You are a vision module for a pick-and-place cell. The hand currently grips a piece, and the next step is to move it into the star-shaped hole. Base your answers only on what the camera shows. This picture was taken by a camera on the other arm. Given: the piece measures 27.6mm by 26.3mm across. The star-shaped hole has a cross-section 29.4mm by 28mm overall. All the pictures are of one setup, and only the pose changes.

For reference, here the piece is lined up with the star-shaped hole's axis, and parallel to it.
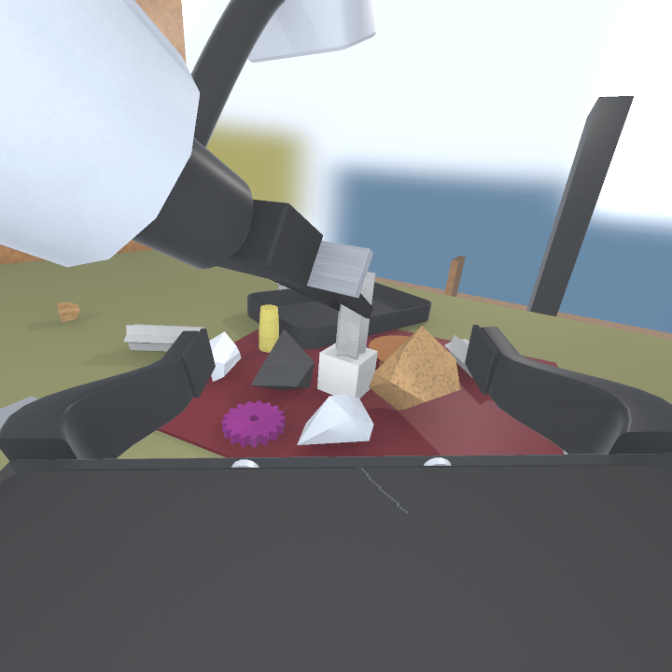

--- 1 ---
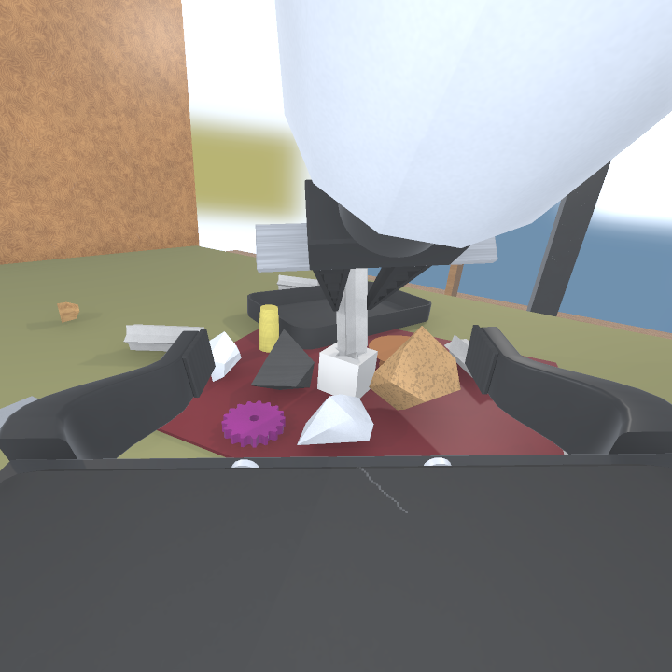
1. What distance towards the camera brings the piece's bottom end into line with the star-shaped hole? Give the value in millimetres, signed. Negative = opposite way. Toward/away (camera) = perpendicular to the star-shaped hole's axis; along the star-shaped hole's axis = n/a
-1.9
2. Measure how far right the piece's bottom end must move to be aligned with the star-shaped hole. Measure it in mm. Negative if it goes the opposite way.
-3.6
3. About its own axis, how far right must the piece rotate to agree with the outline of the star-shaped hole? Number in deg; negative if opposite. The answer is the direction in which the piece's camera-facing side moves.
-23
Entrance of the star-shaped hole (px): [349, 351]
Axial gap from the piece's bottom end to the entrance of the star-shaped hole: 4.4 mm

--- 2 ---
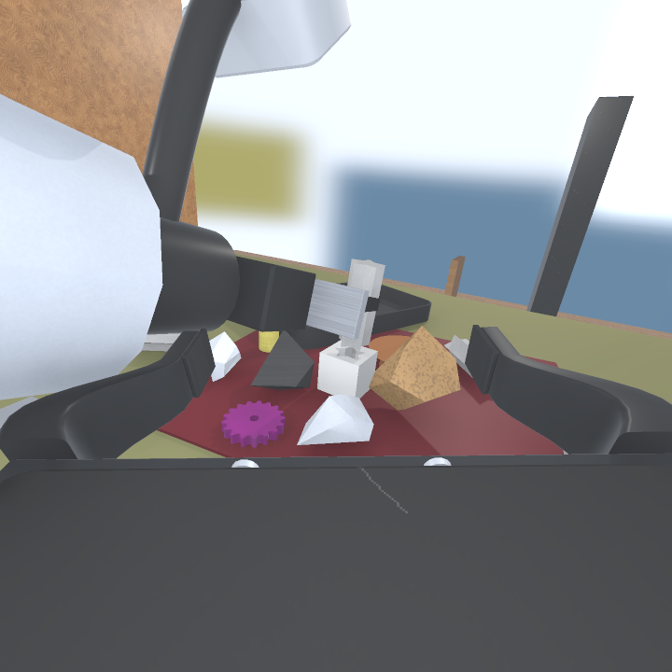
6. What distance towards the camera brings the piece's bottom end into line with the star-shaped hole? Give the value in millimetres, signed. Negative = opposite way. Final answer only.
-1.2
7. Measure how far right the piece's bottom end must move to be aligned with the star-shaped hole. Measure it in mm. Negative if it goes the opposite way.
-2.3
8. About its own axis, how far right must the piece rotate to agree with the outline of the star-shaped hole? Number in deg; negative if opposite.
0
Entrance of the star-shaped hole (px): [349, 351]
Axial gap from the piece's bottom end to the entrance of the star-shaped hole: 9.0 mm

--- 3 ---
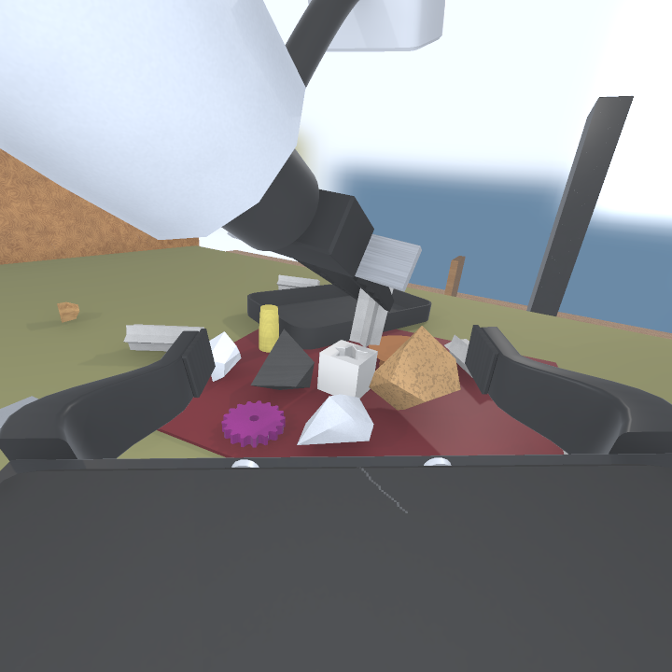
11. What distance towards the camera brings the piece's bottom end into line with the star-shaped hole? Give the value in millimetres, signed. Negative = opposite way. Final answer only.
14.4
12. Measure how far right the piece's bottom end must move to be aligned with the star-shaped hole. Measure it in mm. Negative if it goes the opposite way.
-12.1
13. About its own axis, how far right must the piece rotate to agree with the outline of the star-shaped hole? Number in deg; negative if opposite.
24
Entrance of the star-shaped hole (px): [349, 351]
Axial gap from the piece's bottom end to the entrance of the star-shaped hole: 6.2 mm

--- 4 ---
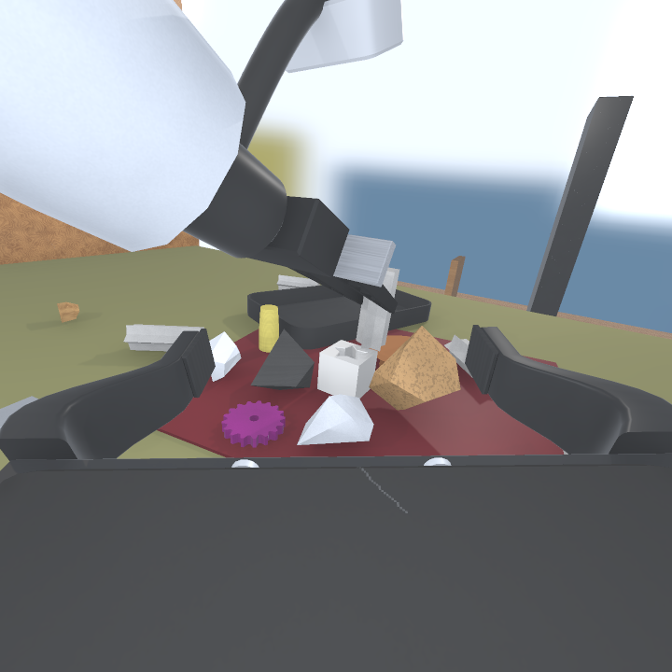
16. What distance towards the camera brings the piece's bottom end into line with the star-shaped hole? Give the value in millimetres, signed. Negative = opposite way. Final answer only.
15.0
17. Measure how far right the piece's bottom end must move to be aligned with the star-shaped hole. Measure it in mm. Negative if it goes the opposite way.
-18.2
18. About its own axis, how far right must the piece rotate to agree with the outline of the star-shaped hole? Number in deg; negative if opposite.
-7
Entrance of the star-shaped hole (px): [349, 351]
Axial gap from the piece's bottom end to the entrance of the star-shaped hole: 3.0 mm

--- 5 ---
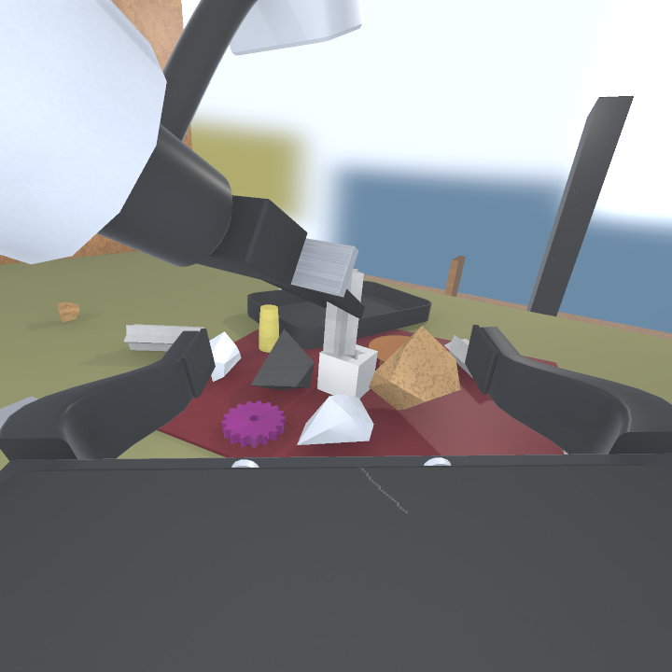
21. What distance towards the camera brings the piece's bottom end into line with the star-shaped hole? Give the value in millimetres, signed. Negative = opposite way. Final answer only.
-3.4
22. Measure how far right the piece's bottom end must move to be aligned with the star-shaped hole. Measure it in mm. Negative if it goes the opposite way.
8.9
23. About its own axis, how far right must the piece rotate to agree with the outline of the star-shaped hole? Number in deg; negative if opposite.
28
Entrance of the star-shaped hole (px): [349, 351]
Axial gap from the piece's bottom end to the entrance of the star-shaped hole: 1.4 mm

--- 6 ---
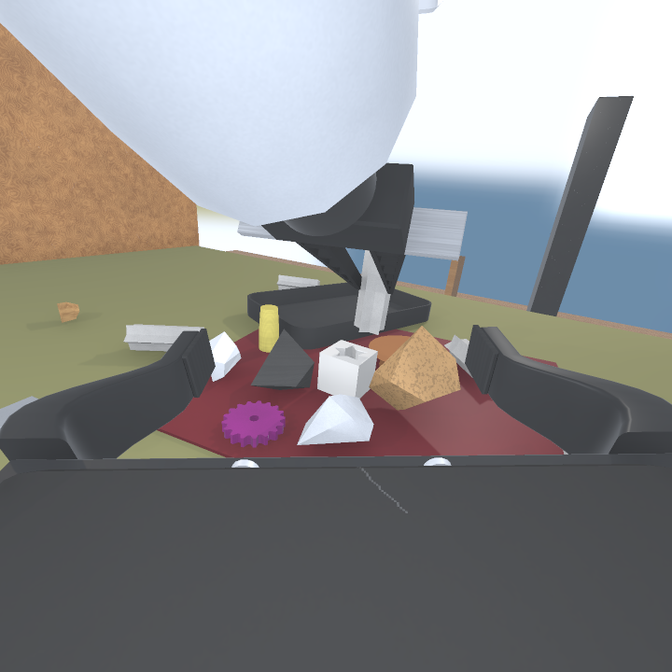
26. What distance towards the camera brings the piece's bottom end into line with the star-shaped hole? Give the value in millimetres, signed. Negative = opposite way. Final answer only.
12.1
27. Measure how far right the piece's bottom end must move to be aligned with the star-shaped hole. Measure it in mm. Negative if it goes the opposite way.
-14.9
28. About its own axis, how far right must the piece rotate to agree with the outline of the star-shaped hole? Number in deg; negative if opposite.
-7
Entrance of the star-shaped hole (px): [349, 351]
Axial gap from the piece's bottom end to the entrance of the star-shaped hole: 19.1 mm

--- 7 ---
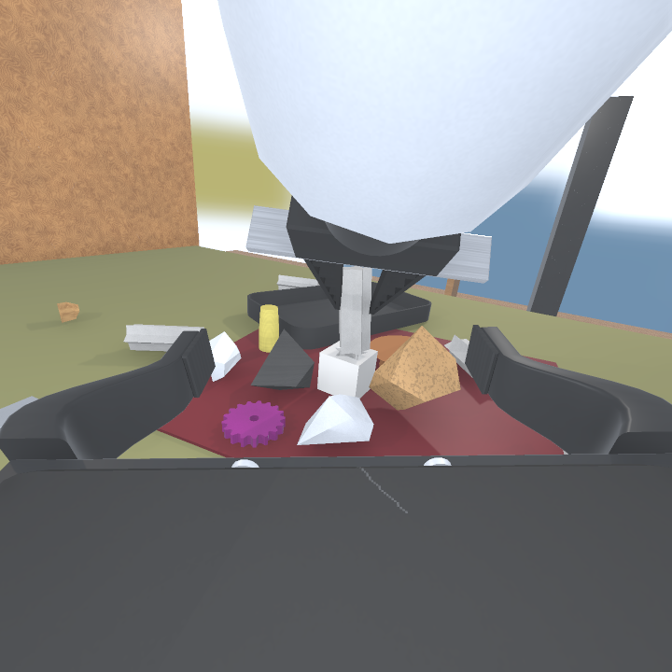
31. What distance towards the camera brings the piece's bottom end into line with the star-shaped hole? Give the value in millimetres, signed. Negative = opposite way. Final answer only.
-2.5
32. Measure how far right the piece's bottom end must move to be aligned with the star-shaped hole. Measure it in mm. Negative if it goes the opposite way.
-3.7
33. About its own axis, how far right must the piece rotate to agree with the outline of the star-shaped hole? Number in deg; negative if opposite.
1
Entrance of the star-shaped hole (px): [349, 351]
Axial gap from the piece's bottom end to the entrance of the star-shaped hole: 3.5 mm
